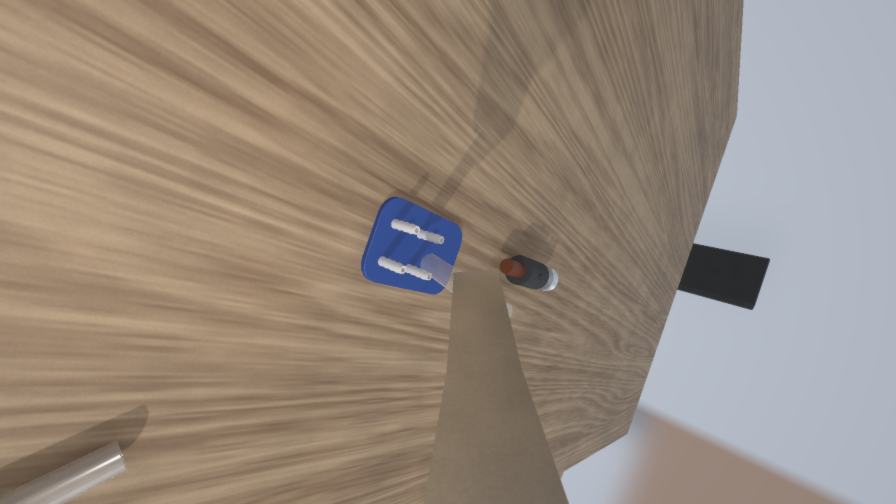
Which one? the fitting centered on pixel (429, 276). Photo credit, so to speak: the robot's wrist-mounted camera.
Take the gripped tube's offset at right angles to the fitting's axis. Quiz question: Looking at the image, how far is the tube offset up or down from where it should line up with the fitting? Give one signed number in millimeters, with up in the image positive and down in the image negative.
+6.2 mm
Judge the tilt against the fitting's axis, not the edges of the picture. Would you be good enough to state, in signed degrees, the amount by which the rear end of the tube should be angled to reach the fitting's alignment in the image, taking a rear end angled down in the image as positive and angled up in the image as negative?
-10°
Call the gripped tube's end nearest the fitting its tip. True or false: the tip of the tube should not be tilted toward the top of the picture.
True
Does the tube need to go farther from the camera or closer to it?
Farther from the camera, by 5.6 mm.
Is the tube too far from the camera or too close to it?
Too close to the camera, by 5.6 mm.
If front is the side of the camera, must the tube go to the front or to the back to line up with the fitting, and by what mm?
To the back, 5.6 mm.
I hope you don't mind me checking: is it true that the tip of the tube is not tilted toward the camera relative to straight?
Yes
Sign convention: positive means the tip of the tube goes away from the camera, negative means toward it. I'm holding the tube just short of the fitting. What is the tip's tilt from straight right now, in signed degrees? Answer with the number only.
10
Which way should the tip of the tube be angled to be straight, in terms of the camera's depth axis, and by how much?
Toward the camera, 10°
